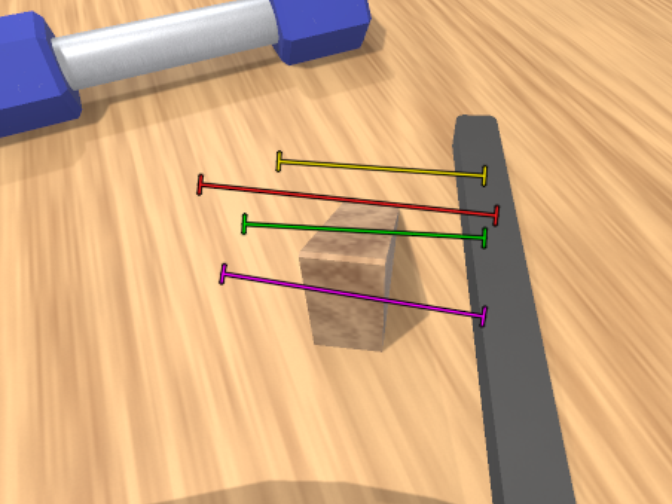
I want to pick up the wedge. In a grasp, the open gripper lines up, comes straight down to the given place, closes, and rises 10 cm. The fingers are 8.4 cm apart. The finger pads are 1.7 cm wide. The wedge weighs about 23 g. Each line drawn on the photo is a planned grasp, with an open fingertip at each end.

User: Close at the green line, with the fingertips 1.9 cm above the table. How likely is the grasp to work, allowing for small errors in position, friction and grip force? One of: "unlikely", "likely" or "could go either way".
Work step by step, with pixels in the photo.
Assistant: Open fingertips: (244, 224) and (484, 237)
Way in: clear.
The fingers overlap it by 1.1 cm from their tips.
Width at the pads: 2.2 cm
Once gripped, the pads press on it head-on.
Weight: about 23 g
Center of mass: (356, 265), 1.1 cm horizontally from the middle of where it's gripped
The pads can hold that.
Answer: likely
